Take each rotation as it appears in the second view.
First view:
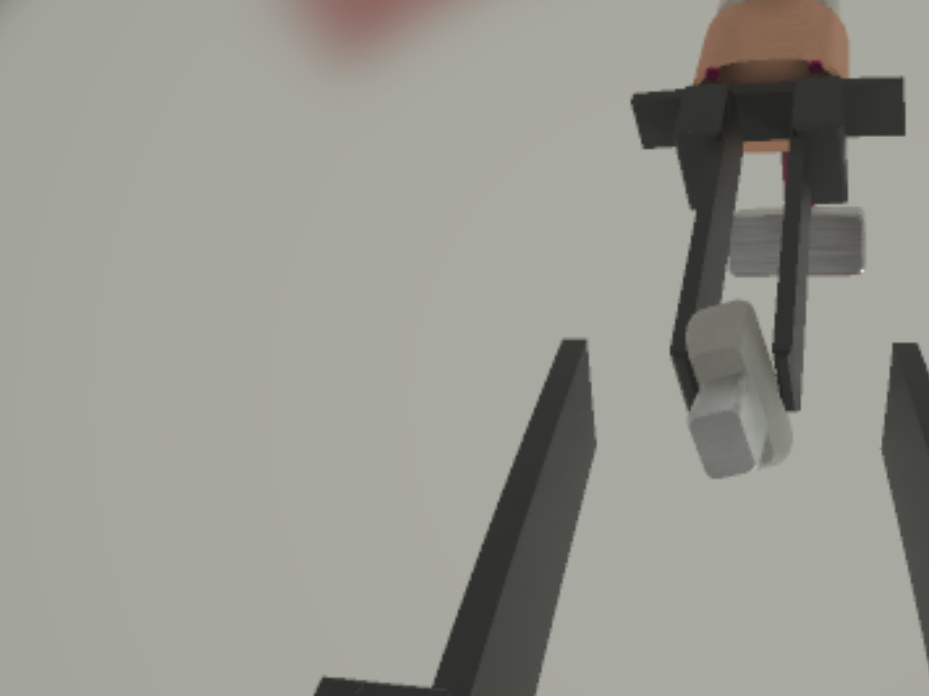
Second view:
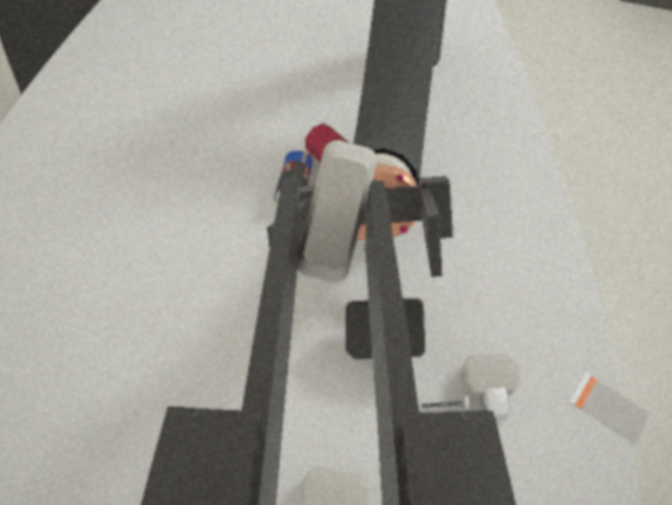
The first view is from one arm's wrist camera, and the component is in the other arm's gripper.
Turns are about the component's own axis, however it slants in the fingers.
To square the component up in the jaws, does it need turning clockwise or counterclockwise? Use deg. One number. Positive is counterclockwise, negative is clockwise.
13
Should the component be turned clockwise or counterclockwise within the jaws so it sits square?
counterclockwise
